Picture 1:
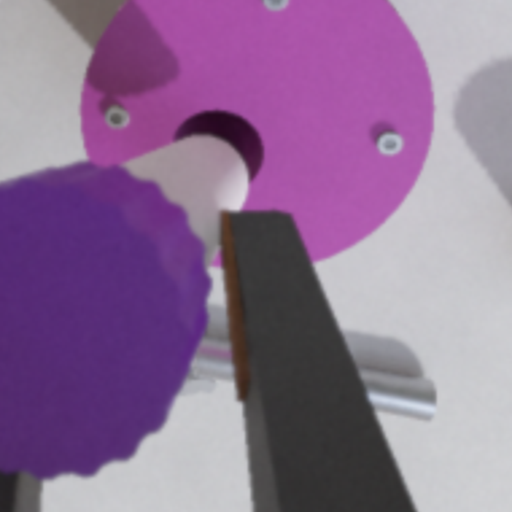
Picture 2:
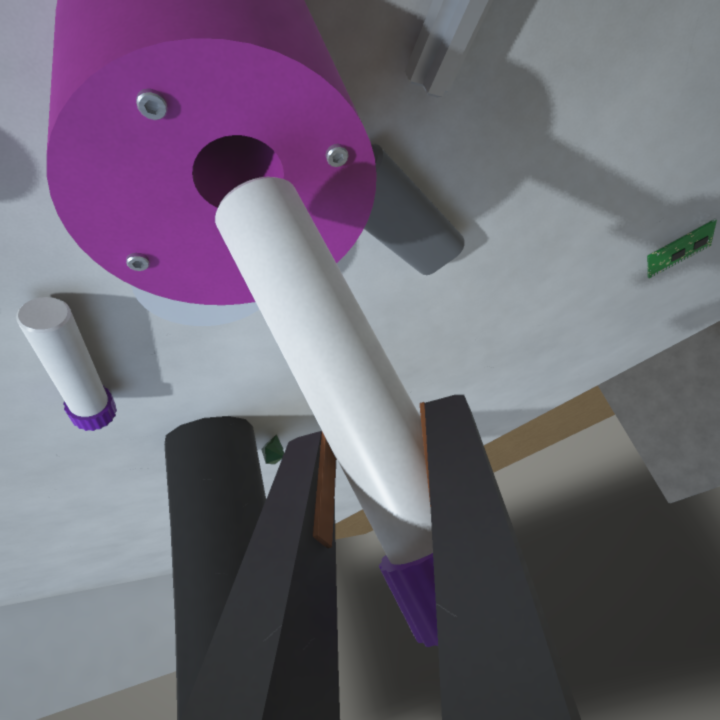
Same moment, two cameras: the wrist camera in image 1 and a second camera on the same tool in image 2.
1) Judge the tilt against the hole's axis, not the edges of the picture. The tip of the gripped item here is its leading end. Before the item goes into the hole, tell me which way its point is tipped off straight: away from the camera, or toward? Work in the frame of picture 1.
Away

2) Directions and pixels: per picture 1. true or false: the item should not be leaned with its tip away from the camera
true

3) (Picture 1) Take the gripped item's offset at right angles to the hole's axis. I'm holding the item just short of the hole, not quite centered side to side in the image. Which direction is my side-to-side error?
Leftward.

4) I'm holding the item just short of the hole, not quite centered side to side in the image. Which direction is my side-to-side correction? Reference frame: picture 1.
Rightward.

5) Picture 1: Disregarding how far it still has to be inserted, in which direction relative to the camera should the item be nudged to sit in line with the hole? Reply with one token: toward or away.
toward

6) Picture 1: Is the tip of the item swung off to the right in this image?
Yes.

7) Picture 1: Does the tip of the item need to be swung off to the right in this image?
No.

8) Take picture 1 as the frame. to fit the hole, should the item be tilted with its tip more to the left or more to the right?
left
